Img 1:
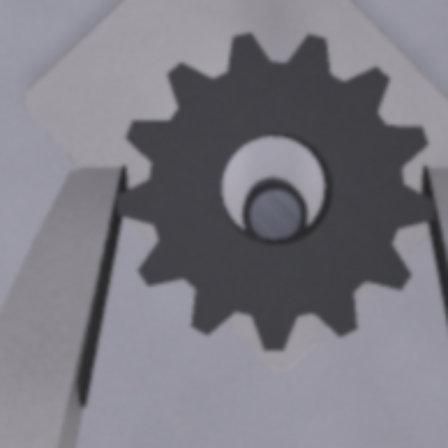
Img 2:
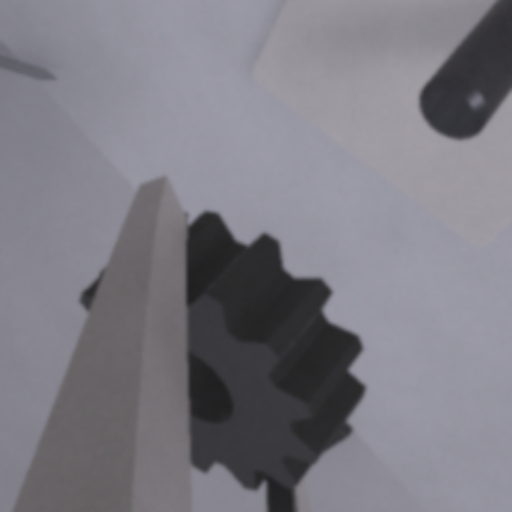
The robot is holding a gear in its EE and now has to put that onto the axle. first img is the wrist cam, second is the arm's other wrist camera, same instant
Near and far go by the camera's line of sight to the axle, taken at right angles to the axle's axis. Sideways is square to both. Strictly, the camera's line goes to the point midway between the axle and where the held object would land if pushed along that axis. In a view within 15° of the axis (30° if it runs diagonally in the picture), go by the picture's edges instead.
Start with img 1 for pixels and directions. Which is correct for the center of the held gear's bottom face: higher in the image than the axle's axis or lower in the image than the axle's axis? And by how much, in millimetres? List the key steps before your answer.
Leading end at [273, 187], axle at [275, 215]
Gap along the axis ≈ 61.7 mm
Pushed straight on, it lands at [269, 176]
Its miss has a component of 38.6 px up in the image
Scale that way ≈ 4.9 px/mm
Offset = 38.6 / 4.9 = 7.9 mm
So: 7.9 mm higher
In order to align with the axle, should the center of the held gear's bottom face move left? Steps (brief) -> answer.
Leading end at [273, 187], axle at [275, 215]
Gap along the axis ≈ 61.7 mm
Pushed straight on, it lands at [269, 176]
Its miss has a component of 6.2 px left
Scale that way ≈ 4.88 px/mm
Offset = 6.2 / 4.88 = 1.3 mm
So: No
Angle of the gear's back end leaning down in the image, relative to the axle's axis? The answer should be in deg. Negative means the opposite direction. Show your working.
Leading end at [273, 187]
10 mm back along its center line: [275, 188]
If it were straight, that would be at [274, 190]
The difference has a component of 1.6 px up in the image
At about 7.25 px/mm, that's 1.6 / 7.25 = 0.2 mm
Its back end leans asin(0.2 / 10) = 1° that way, so its leading end points down in the image
So: -1
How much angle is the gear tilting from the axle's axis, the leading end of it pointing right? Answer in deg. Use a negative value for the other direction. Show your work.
Leading end at [273, 187]
10 mm back along its center line: [275, 188]
If it were straight, that would be at [274, 190]
The difference has a component of 1.4 px right
At about 7.22 px/mm, that's 1.4 / 7.22 = 0.2 mm
Its back end leans asin(0.2 / 10) = 1° that way, so its leading end points left
So: -1
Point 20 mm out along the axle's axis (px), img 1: [277, 221]
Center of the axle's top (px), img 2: [448, 113]
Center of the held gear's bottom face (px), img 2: [245, 324]
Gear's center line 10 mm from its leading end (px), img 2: [208, 365]
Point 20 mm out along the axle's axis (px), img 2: [402, 171]
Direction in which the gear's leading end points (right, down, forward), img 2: [0.56, -0.58, 0.60]
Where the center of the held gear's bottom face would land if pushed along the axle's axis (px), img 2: [413, 120]
